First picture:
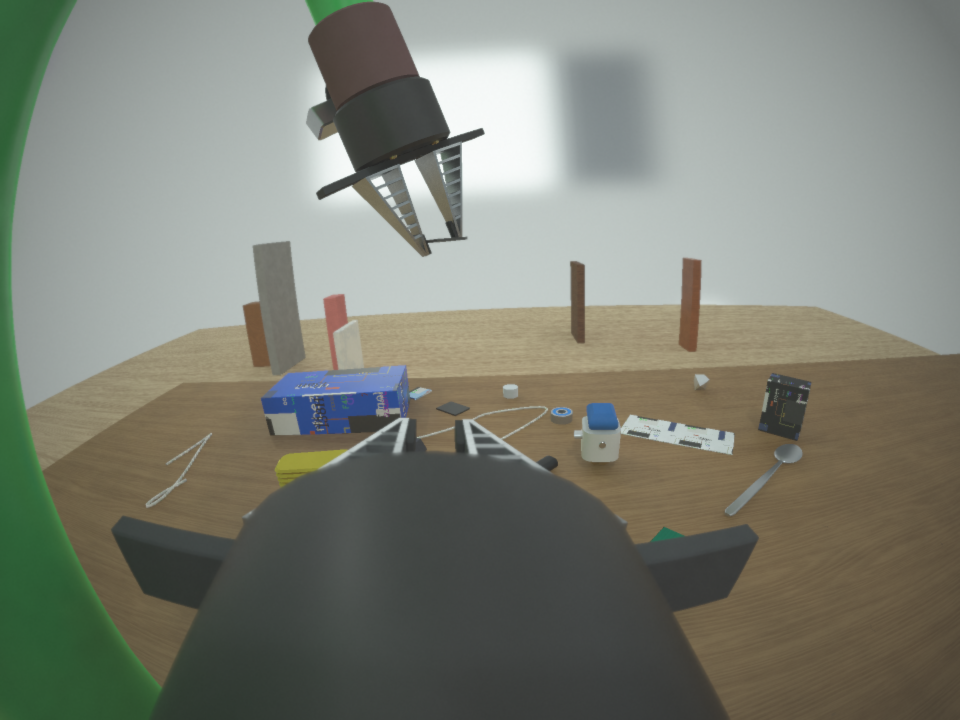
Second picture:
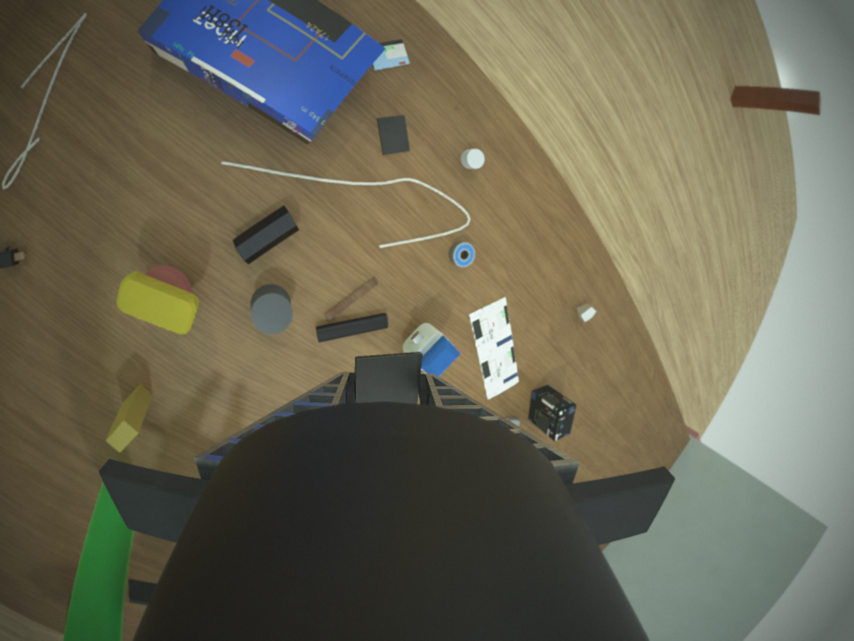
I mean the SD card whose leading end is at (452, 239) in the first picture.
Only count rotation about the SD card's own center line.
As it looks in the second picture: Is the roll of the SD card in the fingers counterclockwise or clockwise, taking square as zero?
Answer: counterclockwise

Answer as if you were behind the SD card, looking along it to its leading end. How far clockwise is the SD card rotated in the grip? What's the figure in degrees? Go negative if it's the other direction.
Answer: -20

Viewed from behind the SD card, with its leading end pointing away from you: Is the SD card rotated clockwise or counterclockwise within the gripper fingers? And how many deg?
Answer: 20° counterclockwise

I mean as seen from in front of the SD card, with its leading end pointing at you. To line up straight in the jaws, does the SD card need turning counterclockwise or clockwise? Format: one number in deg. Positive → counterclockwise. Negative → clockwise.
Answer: 20

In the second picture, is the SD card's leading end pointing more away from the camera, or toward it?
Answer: away
